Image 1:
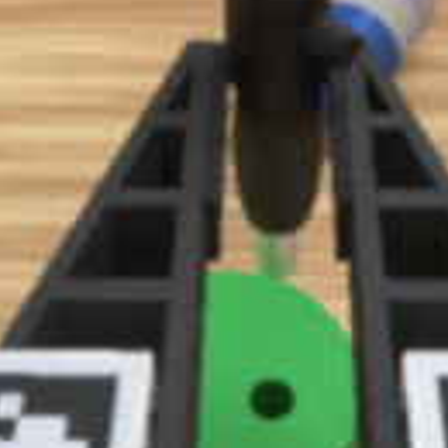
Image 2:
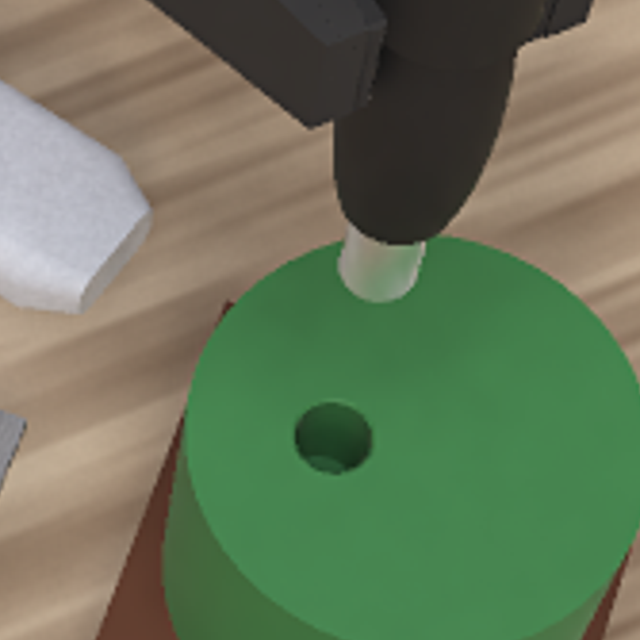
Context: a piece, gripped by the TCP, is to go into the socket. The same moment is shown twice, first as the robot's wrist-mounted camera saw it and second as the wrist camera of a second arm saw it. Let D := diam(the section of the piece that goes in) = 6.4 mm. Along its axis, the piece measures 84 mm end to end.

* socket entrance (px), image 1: [271, 398]
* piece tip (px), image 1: [277, 266]
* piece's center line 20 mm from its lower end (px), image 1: [278, 167]
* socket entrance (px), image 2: [333, 436]
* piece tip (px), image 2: [376, 275]
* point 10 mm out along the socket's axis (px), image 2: [347, 386]
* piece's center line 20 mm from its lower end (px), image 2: [412, 135]
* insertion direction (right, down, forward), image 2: [0.01, 0.39, 0.92]
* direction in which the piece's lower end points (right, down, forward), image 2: [0.00, 0.43, 0.90]
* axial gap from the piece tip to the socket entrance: 30.0 mm
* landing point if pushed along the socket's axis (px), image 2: [332, 434]
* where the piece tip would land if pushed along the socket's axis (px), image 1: [272, 400]
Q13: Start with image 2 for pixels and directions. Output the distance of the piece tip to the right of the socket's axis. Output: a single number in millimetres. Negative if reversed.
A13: -0.2
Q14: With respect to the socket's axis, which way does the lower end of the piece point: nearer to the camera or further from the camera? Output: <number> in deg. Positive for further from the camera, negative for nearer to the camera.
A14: -3
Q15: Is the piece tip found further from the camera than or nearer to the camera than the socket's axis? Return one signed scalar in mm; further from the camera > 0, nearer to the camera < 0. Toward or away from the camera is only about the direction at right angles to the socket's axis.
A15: +0.1
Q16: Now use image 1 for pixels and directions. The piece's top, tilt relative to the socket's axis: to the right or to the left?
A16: left
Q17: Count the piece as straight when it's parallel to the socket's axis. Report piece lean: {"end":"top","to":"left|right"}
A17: {"end":"top","to":"left"}
